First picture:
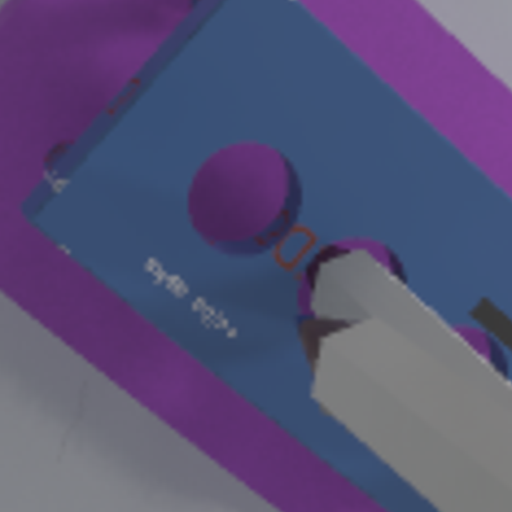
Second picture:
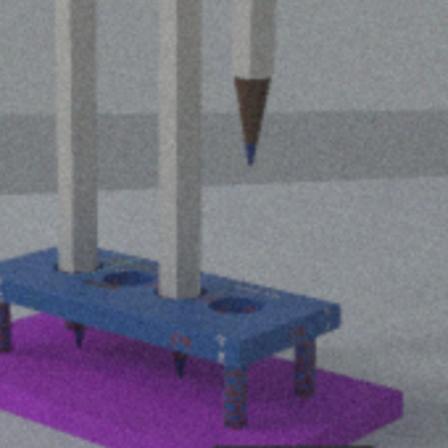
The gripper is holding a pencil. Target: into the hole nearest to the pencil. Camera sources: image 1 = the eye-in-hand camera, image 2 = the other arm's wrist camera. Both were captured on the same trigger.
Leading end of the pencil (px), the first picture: [299, 319]
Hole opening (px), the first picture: [245, 199]
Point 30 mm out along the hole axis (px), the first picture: [327, 286]
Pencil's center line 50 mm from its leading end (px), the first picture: [491, 474]
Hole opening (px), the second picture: [236, 305]
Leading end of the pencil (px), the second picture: [250, 164]
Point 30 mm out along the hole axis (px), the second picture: [237, 171]
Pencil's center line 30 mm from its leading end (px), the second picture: [253, 29]
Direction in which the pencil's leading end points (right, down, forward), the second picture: [-0.01, 0.96, 0.26]
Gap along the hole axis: 30.8 mm
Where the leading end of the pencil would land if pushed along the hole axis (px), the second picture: [249, 301]
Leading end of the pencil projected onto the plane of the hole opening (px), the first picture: [217, 226]
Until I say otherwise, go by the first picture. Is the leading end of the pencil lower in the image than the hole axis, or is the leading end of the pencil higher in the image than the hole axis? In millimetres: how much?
Lower, 2.5 mm
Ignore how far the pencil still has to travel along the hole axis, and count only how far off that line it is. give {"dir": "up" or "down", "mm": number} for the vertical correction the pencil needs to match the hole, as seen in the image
{"dir": "up", "mm": 2.5}
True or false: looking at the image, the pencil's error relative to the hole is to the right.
False
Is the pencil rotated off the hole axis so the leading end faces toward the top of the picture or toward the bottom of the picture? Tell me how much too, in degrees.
Down, 5.5 degrees
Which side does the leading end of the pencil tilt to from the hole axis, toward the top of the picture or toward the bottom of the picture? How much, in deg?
Down, 5.5 degrees
